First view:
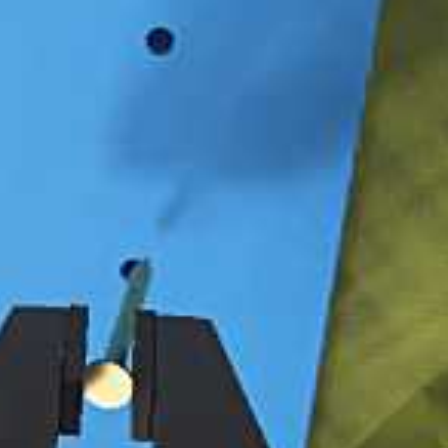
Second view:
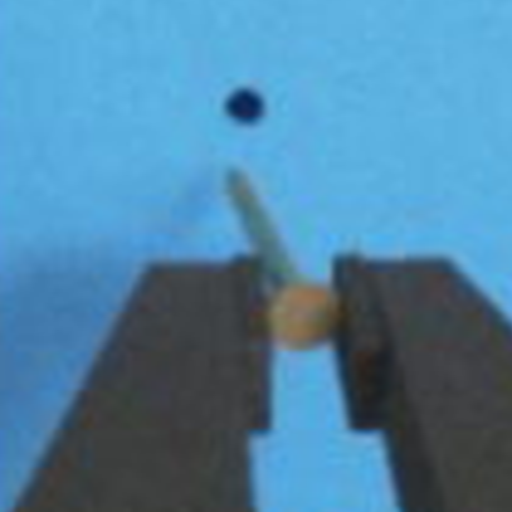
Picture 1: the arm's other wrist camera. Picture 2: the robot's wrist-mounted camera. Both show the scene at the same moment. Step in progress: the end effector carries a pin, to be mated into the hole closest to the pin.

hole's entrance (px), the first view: (134, 271)
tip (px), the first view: (147, 257)
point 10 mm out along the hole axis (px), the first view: (133, 310)
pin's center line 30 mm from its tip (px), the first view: (107, 383)
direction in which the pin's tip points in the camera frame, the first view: [0.20, -0.32, 0.93]
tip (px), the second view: (229, 167)
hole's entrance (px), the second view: (244, 108)
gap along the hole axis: 4 mm
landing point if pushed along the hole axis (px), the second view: (228, 152)
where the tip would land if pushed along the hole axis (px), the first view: (147, 243)
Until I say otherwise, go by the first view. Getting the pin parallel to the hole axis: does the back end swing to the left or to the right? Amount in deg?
right, 8.4 degrees
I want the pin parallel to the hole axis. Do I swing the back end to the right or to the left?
right
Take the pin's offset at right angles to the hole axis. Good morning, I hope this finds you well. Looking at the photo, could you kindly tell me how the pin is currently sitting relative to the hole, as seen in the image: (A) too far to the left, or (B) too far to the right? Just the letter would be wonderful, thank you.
B
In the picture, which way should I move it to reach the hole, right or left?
left
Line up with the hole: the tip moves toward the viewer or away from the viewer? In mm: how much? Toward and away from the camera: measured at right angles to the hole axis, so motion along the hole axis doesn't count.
away, 4 mm
